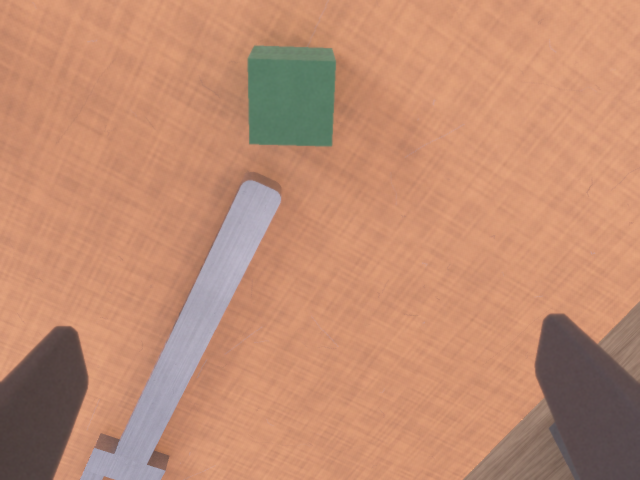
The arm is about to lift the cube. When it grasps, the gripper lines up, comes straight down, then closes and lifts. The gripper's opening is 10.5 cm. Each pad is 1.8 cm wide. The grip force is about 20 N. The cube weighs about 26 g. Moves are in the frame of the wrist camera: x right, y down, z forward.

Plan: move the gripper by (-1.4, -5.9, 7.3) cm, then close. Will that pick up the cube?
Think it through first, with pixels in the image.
Open fingertips: (128, 149) and (424, 143)
Their height above the table: 4.0 cm
Way in: clear.
Between the pads: nothing. They close 0.9 cm short of it.
Answer: No
